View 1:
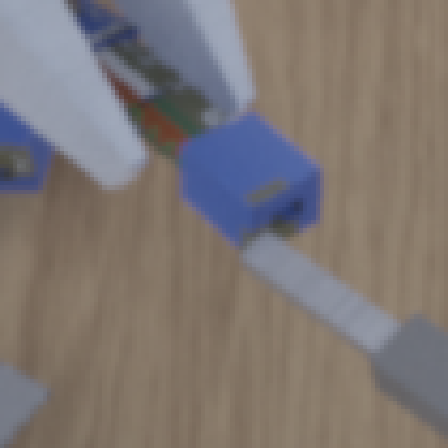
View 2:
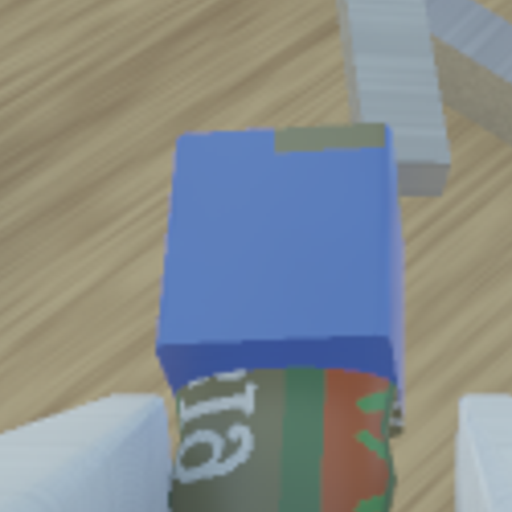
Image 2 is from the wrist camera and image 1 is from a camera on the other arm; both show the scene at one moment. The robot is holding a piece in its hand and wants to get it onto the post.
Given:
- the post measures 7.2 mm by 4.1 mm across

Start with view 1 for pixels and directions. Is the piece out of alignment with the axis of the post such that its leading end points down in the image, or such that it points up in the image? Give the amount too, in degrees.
down, 5 degrees

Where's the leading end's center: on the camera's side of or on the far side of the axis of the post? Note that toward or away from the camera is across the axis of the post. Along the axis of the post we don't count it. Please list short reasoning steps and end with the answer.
View 1: leading end at (287, 214), post at (255, 249)
View 2: leading end at (295, 186), post at (405, 178)
Let g be the gap along the axis, d the offset away from view 1's camera, and s the offset downward in view 1
s ≈ -8.6 mm
In view 1 it looks -0.9 mm out along the axis: 0.87 g - 0.5 d - 0.01 s = -0.9
In view 2 it looks -0.7 mm out along the axis: 0.75 g + 0.52 d + 0.41 s = -0.7
Solving: g = 1.1 mm, d = 3.9 mm
Answer: far side

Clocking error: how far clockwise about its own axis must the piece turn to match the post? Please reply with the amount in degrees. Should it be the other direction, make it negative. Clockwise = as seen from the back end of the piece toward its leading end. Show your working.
Across its leading end, its midline runs from (250, 234) to (322, 195)
Matched to the post, that would run from (251, 242) to (321, 187)
So it's rolled about 15° counterclockwise
Answer: 15

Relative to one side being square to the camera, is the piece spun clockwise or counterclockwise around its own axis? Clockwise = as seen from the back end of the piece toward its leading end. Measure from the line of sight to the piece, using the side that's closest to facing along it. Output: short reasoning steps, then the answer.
Across its leading end, its midline runs from (250, 234) to (322, 195)
Square to the camera, that would run from (256, 249) to (317, 179)
So it's rolled about 34° counterclockwise
Answer: counterclockwise

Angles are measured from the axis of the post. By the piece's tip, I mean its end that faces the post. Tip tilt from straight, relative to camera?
3° toward the camera.

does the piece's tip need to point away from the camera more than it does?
yes

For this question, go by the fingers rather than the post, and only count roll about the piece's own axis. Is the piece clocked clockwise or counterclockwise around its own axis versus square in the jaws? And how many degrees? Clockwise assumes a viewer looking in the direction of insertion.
counterclockwise, 5 degrees

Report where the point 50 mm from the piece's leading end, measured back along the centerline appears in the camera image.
(125, 74)

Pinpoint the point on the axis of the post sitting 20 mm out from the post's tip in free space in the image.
(178, 195)

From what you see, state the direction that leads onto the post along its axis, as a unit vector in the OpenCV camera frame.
[0.79, 0.51, -0.35]

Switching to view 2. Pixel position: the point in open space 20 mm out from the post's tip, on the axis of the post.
(433, 375)

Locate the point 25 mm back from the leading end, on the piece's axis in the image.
(283, 446)

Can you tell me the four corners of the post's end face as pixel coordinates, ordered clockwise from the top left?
(367, 159), (451, 163), (441, 197), (360, 194)

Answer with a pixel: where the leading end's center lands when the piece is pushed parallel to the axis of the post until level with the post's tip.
(294, 176)

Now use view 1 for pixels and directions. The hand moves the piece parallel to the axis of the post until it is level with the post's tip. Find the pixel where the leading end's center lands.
(291, 217)

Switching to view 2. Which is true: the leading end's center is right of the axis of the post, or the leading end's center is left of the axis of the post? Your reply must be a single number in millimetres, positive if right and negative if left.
-9.2

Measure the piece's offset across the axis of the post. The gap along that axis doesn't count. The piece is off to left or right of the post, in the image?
Left
